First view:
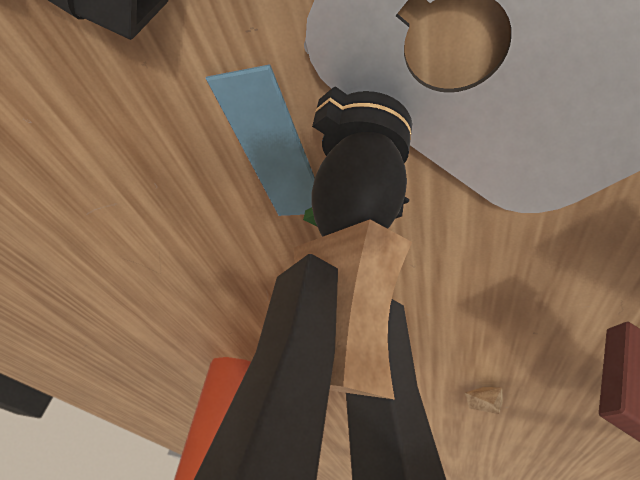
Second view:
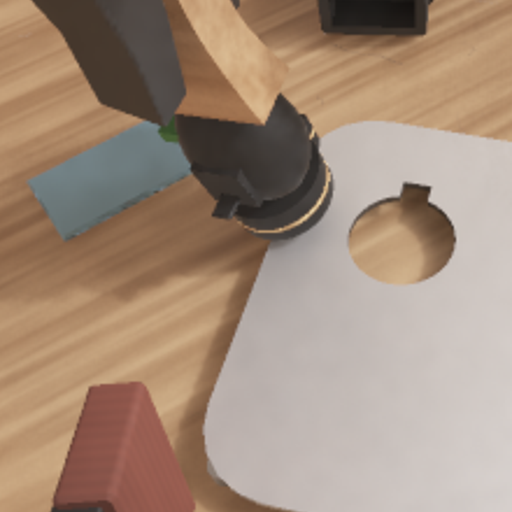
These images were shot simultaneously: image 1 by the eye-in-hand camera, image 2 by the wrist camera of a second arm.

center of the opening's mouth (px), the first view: (455, 46)
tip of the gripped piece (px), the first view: (369, 120)
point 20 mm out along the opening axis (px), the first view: (456, 102)
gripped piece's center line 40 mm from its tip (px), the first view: (343, 271)
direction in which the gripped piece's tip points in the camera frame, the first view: [0.19, -0.91, 0.38]
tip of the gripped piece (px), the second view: (286, 197)
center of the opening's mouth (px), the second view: (401, 239)
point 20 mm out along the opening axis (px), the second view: (397, 174)
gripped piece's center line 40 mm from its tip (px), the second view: (191, 63)
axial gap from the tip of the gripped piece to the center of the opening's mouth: 2.5 mm
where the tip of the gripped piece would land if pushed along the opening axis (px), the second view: (288, 205)
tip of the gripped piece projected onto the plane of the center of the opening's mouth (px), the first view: (371, 114)

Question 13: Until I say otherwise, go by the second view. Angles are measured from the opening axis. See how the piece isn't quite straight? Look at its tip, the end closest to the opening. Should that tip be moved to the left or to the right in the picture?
Left

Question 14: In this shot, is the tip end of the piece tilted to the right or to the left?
It's tilted to the right.

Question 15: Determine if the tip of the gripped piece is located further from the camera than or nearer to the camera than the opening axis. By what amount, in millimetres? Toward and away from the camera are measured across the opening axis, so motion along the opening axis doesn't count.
further, 12.4 mm

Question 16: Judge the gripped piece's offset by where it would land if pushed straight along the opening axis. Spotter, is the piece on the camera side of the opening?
No

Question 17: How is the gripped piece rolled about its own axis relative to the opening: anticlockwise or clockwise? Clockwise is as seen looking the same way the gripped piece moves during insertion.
clockwise

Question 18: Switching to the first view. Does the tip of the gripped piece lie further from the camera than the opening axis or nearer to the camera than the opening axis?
further

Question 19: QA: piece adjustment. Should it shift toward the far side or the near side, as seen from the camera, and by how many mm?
Near side, 17.6 mm
